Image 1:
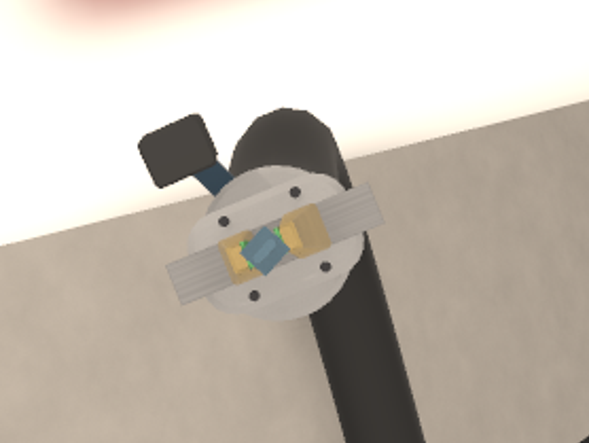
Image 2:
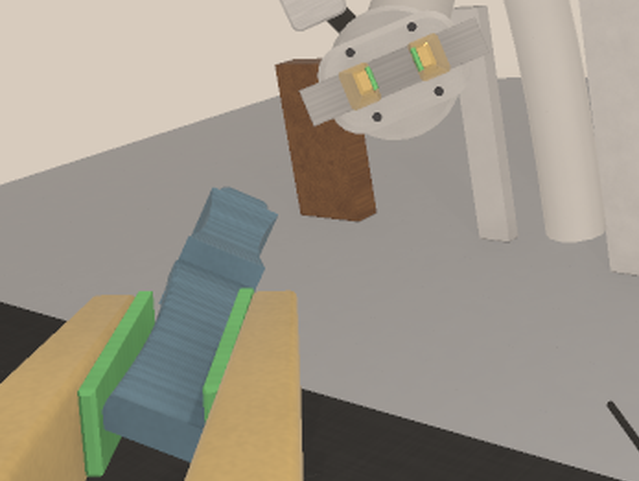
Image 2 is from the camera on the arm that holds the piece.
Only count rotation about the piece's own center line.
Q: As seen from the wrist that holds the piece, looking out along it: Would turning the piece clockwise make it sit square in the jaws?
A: no
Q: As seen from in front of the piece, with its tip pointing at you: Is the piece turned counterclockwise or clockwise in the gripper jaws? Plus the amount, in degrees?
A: 26 degrees counterclockwise
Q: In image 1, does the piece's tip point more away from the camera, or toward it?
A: toward
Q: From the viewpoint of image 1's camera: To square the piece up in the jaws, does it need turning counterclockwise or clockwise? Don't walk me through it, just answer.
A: clockwise
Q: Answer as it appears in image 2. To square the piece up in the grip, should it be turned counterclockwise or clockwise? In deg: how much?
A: 26 degrees counterclockwise
